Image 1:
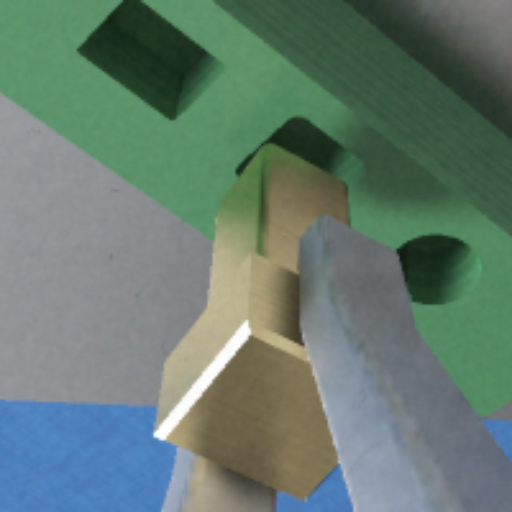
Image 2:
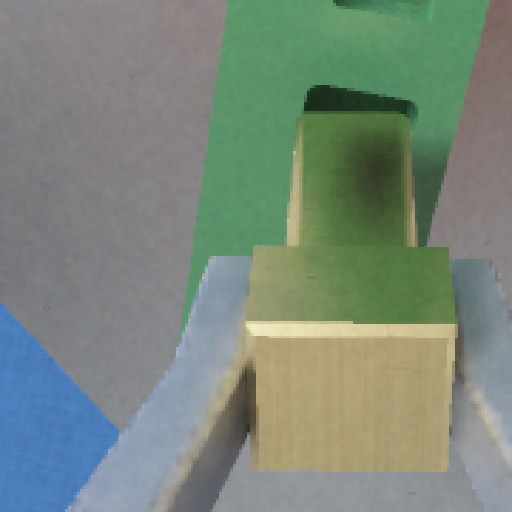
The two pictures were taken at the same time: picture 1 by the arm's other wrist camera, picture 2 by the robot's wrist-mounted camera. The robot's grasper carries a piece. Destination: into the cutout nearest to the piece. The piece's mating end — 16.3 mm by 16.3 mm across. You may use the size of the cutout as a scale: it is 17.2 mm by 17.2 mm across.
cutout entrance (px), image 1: (300, 170)
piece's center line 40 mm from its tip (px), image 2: (350, 361)
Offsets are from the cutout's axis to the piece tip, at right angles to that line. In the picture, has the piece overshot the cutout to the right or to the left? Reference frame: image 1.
It has overshot to the left.
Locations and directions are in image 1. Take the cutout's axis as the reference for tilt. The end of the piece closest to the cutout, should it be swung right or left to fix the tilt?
It should be swung right.
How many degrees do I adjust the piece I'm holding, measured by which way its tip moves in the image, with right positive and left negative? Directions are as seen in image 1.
2°
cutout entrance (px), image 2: (355, 138)
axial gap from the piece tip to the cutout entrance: 10.0 mm
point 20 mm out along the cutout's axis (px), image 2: (347, 219)
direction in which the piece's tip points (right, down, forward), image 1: [0.00, -0.47, 0.88]
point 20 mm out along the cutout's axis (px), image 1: (297, 248)
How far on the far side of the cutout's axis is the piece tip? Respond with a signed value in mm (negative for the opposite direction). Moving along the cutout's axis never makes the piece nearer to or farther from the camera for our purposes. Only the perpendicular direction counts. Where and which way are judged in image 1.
-1.7
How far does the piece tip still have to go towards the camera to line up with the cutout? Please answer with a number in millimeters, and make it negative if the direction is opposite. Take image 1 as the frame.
-1.7
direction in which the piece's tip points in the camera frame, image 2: [0.00, -0.47, 0.88]
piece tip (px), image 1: (282, 198)
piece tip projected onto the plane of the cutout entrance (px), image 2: (356, 121)
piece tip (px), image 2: (352, 159)
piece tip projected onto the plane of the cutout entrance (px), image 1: (285, 161)
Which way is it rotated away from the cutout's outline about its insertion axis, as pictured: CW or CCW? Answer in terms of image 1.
CCW
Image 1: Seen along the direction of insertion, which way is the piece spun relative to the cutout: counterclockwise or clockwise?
It's spun counterclockwise.
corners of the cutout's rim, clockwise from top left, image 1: (230, 172), (297, 111), (372, 169), (304, 226)
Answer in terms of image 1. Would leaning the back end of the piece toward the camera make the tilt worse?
Yes
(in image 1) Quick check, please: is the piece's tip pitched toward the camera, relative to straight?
No
